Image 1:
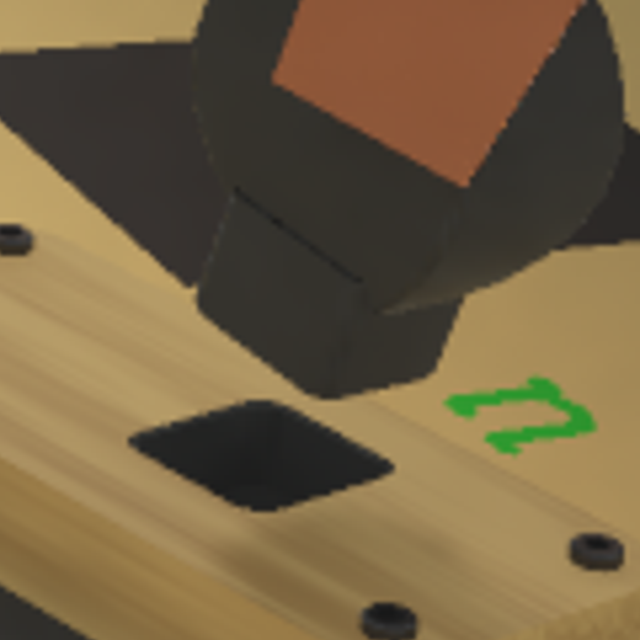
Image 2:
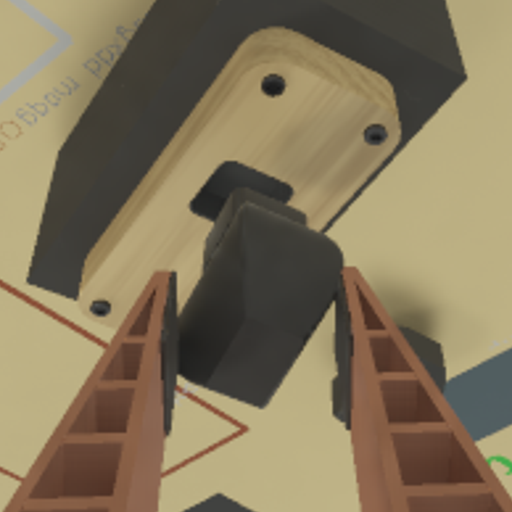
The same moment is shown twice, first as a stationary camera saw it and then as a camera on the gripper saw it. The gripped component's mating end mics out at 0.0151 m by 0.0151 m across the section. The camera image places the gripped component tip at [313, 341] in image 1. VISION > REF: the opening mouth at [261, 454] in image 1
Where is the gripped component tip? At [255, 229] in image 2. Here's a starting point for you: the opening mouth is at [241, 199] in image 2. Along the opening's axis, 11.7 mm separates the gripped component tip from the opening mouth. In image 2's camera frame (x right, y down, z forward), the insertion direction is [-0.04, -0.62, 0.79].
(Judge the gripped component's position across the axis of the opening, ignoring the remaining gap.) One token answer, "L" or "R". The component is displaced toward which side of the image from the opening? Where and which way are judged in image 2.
R
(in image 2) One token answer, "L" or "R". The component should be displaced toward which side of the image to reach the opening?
L
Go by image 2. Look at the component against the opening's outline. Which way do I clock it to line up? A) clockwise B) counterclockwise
A
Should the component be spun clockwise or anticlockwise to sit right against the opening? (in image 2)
clockwise
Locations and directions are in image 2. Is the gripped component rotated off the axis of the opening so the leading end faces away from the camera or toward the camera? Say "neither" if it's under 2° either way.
Away
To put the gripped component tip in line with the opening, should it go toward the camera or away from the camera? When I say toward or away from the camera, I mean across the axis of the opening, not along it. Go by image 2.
Away
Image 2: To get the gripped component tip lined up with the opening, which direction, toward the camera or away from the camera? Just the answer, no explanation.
Away
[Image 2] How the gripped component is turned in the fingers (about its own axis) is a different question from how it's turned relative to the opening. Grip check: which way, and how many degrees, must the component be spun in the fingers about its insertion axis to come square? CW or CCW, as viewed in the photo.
CCW 27°
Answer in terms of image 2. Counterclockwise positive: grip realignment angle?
+27°
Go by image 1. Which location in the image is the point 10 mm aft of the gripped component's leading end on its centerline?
[355, 230]
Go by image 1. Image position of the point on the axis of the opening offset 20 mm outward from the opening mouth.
[286, 219]
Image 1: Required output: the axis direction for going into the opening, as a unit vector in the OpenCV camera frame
[-0.13, 0.88, 0.45]
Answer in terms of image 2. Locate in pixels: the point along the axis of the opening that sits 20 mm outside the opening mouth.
[239, 278]
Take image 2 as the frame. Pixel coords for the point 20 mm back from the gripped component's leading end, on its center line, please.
[255, 295]
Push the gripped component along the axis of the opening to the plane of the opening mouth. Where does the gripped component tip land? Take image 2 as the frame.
[256, 185]
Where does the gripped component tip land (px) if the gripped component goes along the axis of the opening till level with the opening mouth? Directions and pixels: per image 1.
[298, 478]
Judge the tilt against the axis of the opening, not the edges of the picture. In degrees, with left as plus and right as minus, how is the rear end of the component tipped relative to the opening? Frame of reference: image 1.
-13°
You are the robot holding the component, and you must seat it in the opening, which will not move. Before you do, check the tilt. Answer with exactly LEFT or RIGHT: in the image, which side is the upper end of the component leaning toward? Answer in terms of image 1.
RIGHT
